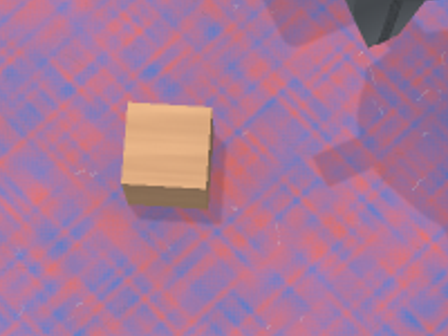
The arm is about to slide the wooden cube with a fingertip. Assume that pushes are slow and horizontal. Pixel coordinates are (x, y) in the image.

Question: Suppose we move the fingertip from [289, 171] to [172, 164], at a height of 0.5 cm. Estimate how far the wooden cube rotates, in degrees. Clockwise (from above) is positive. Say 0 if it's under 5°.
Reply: 0
